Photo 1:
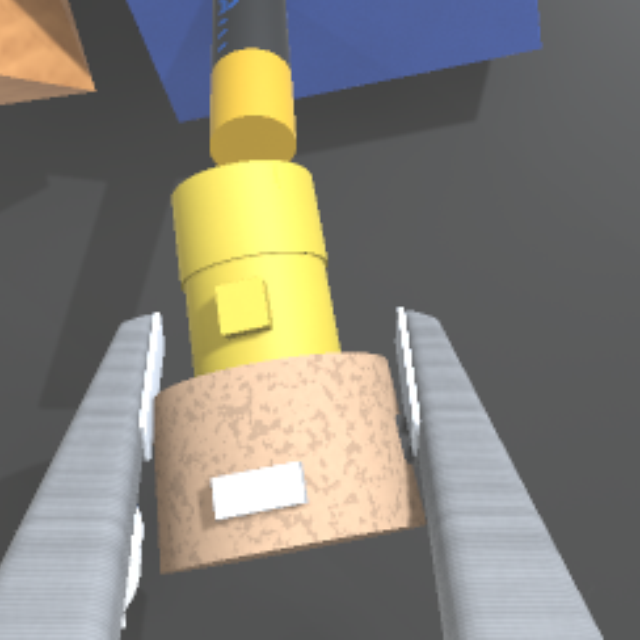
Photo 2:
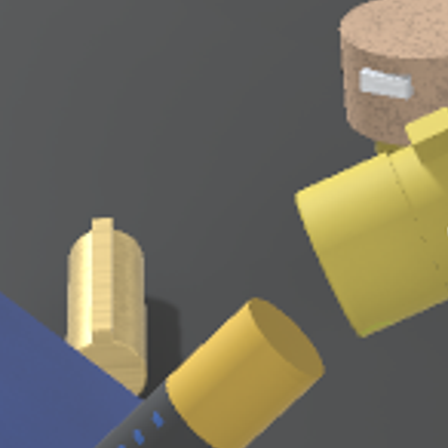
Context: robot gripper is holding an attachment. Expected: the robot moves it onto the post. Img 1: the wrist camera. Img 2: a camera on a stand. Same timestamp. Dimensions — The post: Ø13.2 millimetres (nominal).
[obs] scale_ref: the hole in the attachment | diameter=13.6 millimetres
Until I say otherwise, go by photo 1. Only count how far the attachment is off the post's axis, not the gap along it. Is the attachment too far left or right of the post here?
left

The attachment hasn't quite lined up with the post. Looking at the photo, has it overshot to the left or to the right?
It has overshot to the left.

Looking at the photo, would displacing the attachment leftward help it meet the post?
No

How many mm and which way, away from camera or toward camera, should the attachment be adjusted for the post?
3.4 mm away from the camera.

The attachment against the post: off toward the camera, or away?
toward the camera

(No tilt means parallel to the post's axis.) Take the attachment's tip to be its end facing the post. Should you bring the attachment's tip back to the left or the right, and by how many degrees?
The right, 7°

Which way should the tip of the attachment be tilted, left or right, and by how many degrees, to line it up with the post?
Right, 7 degrees

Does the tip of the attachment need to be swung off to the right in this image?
Yes.

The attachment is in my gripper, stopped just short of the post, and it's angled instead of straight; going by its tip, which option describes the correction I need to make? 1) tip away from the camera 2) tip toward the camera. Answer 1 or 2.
1
